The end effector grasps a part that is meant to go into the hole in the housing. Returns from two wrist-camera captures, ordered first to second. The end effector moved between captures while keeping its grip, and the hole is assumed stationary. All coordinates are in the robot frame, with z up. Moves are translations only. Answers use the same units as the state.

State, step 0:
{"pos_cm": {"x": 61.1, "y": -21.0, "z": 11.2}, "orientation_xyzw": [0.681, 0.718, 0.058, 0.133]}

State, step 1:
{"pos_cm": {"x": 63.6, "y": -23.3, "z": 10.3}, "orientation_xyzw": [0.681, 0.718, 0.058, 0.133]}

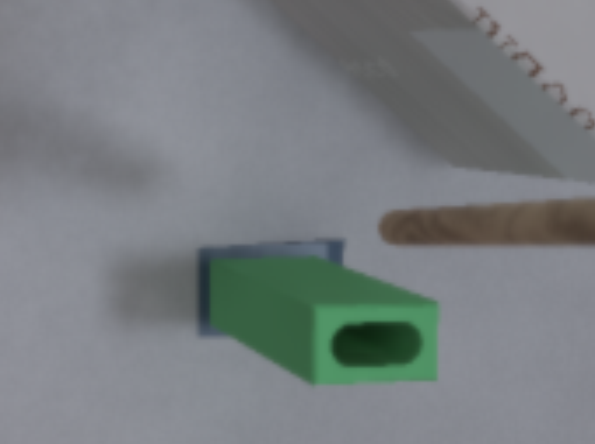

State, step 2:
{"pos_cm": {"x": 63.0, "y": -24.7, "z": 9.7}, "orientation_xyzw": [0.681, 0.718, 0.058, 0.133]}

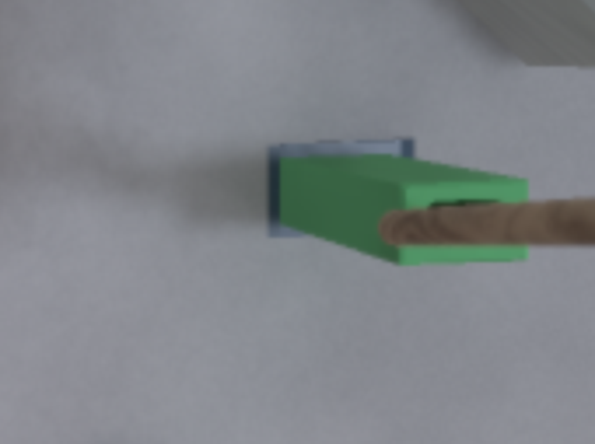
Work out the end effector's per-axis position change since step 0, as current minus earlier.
{"x": 1.9, "y": -3.7, "z": -1.5}
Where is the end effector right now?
{"x": 63.0, "y": -24.7, "z": 9.7}
